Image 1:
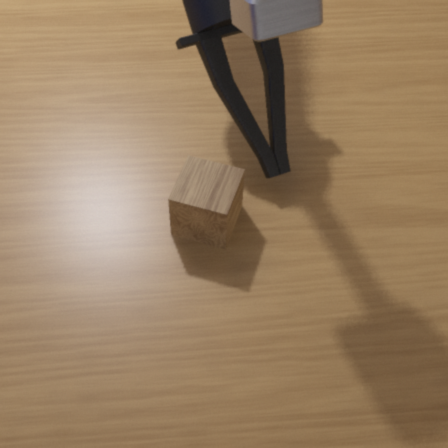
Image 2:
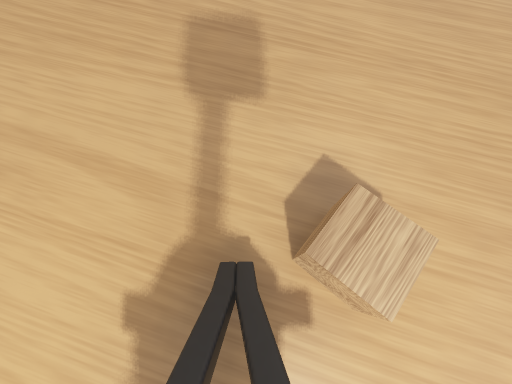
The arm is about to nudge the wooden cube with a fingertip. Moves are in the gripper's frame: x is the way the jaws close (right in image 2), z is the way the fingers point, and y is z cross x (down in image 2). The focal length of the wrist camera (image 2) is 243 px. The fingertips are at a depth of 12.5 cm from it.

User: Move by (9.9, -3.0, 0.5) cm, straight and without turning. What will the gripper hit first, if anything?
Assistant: The wooden cube

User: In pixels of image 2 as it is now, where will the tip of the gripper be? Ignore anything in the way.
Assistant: (444, 211)
